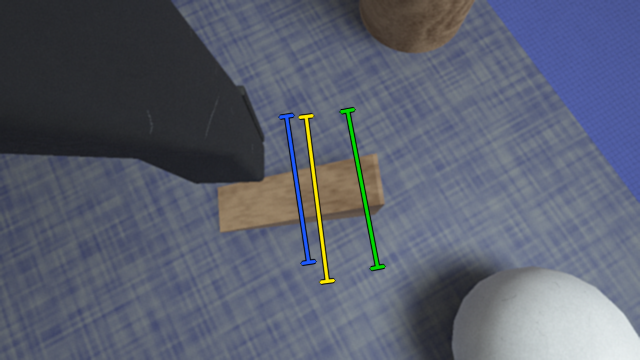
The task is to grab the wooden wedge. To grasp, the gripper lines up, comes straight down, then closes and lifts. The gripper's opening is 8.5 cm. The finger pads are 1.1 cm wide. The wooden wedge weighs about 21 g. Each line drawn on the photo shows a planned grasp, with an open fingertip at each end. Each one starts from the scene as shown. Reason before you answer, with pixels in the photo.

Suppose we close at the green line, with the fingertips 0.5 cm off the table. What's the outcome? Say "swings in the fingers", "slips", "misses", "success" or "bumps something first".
Open fingertips: (347, 110) and (377, 267)
Way in: clear.
The fingers overlap it by 2.7 cm from their tips.
Width at the pads: 2.3 cm
Once gripped, the pads press on it head-on.
Weight: about 21 g
Center of mass: (317, 195), 2.6 cm horizontally from the middle of where it's gripped
The pads can hold that.
Answer: success

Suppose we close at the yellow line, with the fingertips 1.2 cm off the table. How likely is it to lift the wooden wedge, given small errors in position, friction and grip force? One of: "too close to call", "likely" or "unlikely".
Open fingertips: (306, 116) and (327, 281)
Way in: clear.
The fingers overlap it by 1.2 cm from their tips.
Width at the pads: 2.3 cm
Once gripped, the pads press on it head-on.
Weight: about 21 g
Center of mass: (317, 195), 0.1 cm horizontally from the middle of where it's gripped
The pads can hold that.
Answer: likely
